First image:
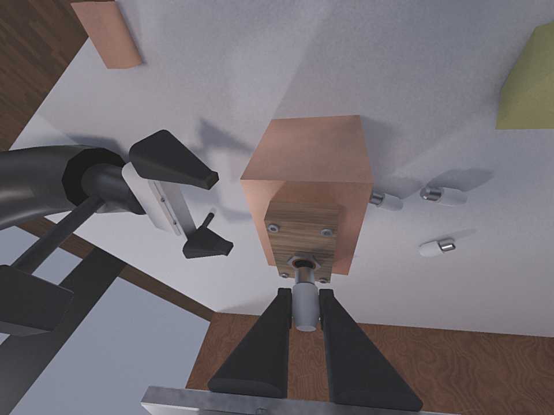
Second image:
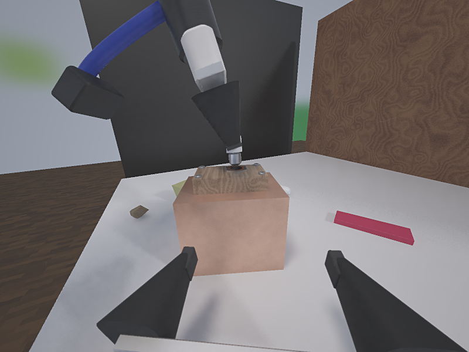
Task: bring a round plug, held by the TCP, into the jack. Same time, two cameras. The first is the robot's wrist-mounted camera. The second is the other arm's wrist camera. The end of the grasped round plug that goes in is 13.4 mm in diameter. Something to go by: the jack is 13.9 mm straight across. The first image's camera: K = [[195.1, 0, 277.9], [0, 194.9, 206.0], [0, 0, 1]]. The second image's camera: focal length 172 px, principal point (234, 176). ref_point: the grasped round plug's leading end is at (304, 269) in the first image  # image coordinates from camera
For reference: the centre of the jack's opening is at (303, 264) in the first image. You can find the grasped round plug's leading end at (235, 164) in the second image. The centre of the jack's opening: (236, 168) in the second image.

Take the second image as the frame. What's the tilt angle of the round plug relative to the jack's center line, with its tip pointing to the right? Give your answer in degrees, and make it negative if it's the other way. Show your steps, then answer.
Tip at (235, 164)
10 mm back along its center line: (234, 155)
If it were straight, that would be at (235, 155)
The difference has a component of 0.6 px to the left
At about 0.93 px/mm, that's 0.6 / 0.93 = 0.6 mm
Its tail end leans asin(0.6 / 10) = 3° that way, so its tip points to the right
Answer: 3
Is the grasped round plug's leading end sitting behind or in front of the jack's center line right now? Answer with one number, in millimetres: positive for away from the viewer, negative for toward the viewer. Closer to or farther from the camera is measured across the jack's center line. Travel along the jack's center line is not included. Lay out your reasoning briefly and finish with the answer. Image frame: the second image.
The second image: tip at (235, 164), jack at (236, 168)
The first image: tip at (304, 269), jack at (303, 264)
Let g be the gap along the axis, d the offset away from the second image's camera, and s the offset to the right in the second image
s ≈ -0.5 mm
In the second image it looks 3.7 mm out along the axis: 0.96 g + 0.29 d = 3.7
In the first image it looks 0.8 mm across the axis (right is positive): 1.0 d + 0.03 s = 0.8
Solving: g = 3.6 mm, d = 0.8 mm
Answer: 0.8
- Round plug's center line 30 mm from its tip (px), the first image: (305, 315)
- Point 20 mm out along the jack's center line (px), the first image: (300, 293)
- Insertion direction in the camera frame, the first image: [0.20, -0.71, 0.67]
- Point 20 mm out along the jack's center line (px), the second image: (235, 150)
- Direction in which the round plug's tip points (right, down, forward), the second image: [0.10, 0.97, 0.21]
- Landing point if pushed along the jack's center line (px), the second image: (235, 167)
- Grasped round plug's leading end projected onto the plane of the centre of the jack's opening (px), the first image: (305, 264)
